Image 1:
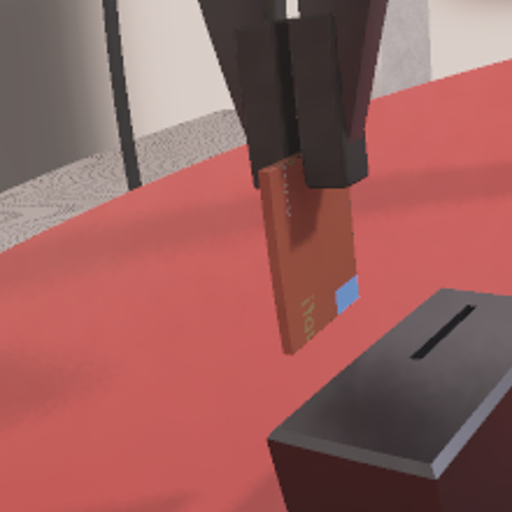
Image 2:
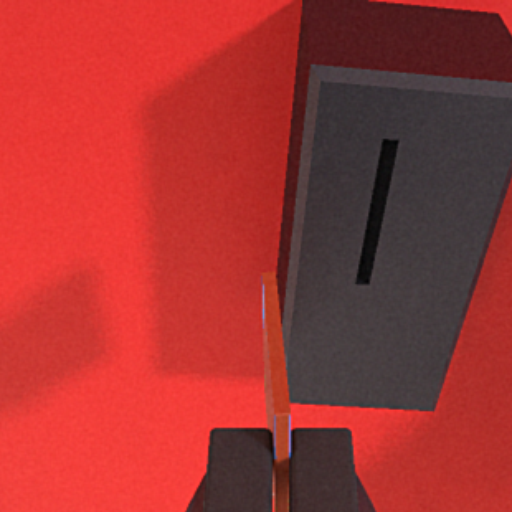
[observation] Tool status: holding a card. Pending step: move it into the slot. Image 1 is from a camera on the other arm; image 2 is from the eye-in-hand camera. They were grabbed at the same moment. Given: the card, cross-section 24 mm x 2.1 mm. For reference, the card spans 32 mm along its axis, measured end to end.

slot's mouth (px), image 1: [445, 330]
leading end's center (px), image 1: [323, 324]
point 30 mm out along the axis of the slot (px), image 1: [431, 181]
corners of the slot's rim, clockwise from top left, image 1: [408, 358], [467, 305], [477, 306], [420, 360]
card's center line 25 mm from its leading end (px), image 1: [308, 191]
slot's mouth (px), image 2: [375, 217]
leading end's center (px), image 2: [269, 334]
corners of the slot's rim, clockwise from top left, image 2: [382, 138], [399, 140], [369, 285], [355, 284]
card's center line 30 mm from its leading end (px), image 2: [281, 467]
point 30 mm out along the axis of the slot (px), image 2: [397, 336]
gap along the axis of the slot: 7.7 mm
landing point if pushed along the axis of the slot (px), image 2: [269, 307]
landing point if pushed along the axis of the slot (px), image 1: [330, 361]
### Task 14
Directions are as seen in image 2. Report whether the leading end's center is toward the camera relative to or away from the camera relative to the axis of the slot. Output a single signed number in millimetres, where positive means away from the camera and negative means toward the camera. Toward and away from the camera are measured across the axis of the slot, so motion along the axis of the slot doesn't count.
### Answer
14.3
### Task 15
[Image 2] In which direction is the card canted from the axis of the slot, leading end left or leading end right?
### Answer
left
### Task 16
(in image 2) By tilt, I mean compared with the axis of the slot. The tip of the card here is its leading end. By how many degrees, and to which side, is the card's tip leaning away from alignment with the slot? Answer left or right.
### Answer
3 degrees, left
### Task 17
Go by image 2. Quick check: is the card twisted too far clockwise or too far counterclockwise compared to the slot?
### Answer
counterclockwise
